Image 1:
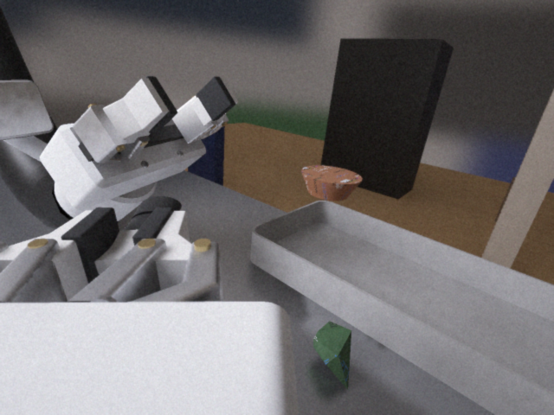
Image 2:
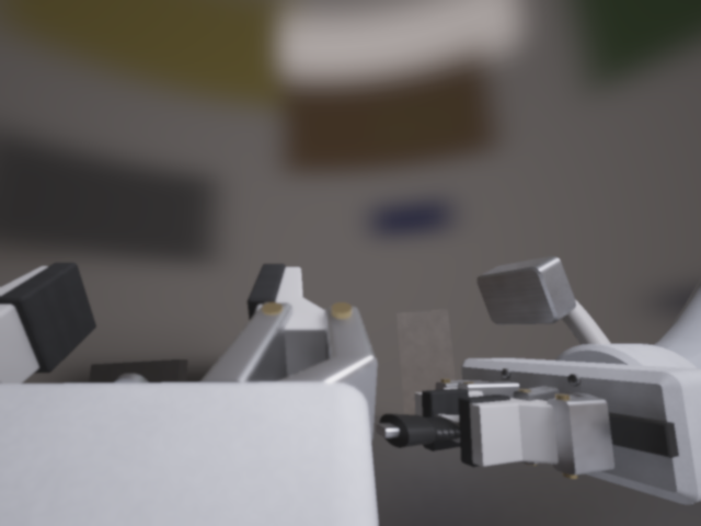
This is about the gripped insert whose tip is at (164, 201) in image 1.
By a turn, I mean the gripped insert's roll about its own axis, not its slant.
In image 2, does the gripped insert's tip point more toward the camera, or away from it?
Toward
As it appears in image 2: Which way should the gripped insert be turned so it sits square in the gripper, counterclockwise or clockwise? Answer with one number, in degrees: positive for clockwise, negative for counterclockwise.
-5.3
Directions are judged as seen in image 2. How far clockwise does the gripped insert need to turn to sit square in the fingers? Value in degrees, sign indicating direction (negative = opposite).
-5.3
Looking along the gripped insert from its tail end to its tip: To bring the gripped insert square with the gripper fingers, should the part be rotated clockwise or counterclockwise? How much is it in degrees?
5.3 degrees clockwise
